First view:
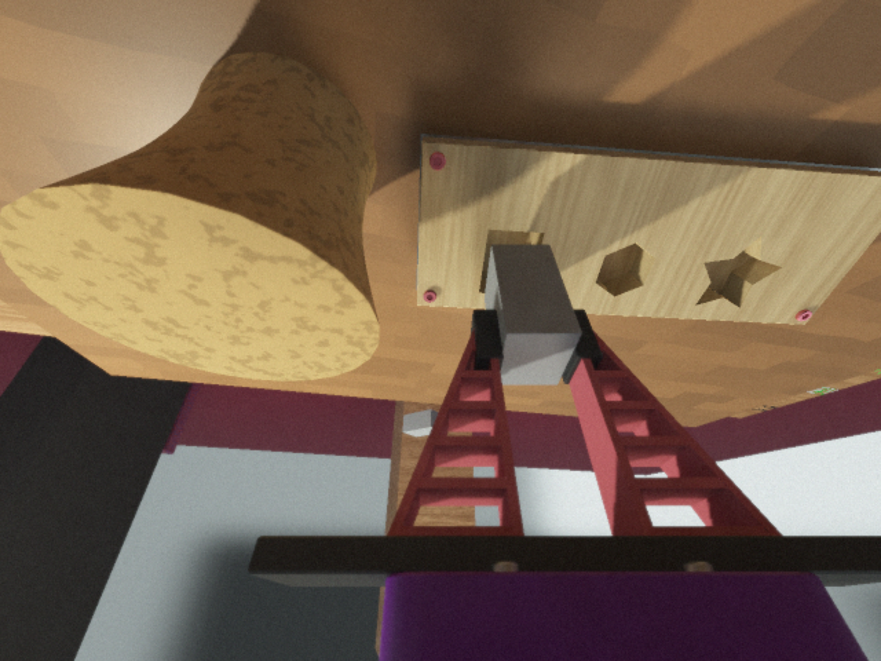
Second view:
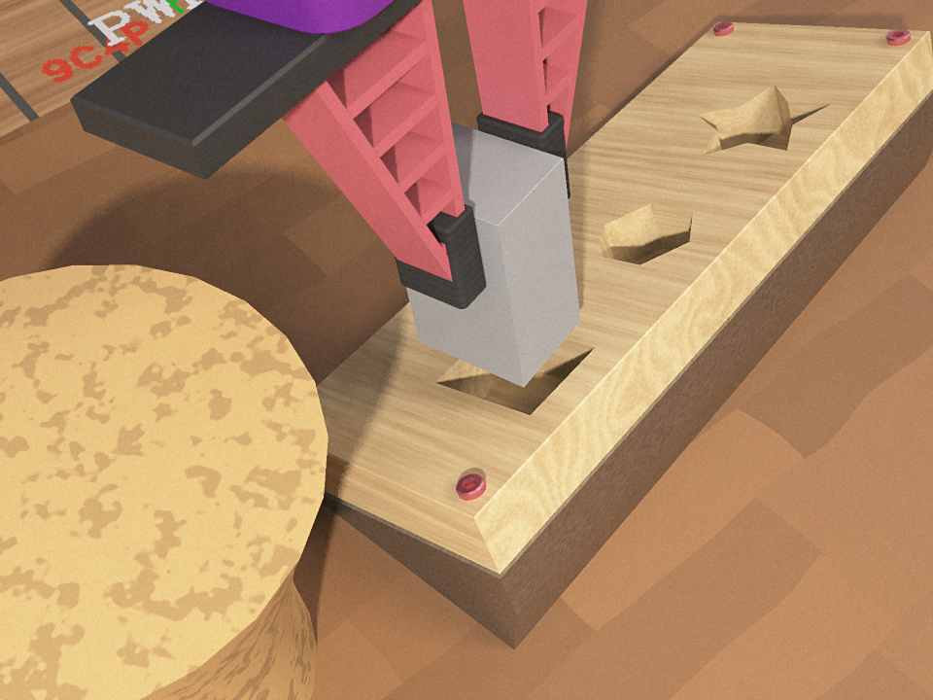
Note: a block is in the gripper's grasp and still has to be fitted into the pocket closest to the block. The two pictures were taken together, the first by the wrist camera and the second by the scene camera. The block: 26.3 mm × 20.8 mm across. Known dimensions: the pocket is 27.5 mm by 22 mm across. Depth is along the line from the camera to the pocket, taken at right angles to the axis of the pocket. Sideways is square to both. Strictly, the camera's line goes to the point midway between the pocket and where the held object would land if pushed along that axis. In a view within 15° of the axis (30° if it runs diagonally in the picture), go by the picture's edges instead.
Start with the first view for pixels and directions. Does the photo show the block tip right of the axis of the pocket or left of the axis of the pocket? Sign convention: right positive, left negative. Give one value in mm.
+0.2
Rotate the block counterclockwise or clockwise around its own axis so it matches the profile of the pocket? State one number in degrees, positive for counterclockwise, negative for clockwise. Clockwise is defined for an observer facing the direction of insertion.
-4
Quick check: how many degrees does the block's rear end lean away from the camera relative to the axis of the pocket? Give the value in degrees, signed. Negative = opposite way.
+12
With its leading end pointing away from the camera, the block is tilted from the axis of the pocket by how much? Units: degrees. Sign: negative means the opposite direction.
-12
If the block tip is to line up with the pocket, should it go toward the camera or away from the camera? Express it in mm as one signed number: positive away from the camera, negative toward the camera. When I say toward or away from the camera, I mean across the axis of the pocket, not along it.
+0.3
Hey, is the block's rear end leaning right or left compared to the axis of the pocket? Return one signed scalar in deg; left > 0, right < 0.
+7
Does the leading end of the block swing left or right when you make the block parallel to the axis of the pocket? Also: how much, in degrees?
Left, 7 deg
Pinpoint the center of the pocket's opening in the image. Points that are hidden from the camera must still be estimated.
(509, 264)
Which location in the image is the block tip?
(514, 273)
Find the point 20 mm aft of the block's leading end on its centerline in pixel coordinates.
(522, 309)
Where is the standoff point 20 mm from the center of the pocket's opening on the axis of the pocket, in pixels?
(520, 287)
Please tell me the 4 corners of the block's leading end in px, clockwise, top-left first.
(491, 244), (549, 244), (534, 298), (484, 298)
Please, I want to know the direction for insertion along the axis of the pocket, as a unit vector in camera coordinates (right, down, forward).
[-0.02, -0.57, 0.82]
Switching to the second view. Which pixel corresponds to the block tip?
(499, 331)
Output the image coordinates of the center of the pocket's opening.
(513, 365)
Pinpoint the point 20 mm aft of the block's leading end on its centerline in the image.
(487, 260)
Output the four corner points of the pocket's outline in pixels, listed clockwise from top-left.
(435, 382), (499, 320), (595, 347), (530, 415)
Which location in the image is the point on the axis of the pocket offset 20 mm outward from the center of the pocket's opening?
(484, 290)
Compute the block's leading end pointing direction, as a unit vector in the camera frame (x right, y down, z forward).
[0.14, 0.68, 0.72]
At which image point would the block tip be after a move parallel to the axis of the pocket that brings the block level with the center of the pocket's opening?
(512, 364)
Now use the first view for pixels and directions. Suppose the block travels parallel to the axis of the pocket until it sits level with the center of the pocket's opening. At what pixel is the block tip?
(510, 263)
